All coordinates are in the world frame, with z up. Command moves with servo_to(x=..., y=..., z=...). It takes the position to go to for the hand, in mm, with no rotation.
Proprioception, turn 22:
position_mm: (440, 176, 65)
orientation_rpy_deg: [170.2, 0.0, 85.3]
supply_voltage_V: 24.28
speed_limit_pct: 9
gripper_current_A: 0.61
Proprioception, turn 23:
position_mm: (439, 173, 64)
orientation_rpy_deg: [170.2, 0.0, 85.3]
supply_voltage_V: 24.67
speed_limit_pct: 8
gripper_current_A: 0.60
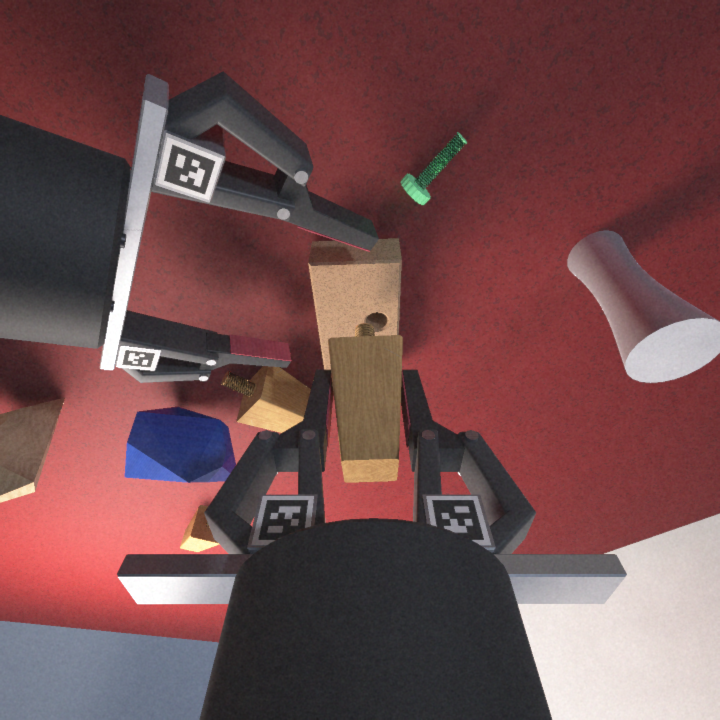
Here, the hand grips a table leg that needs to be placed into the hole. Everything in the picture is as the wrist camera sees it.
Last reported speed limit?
8%

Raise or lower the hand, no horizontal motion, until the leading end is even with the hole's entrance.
servo_to(x=439, y=173, z=53)

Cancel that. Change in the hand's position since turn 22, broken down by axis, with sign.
(-1, -3, -1)

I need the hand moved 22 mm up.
servo_to(x=439, y=173, z=86)
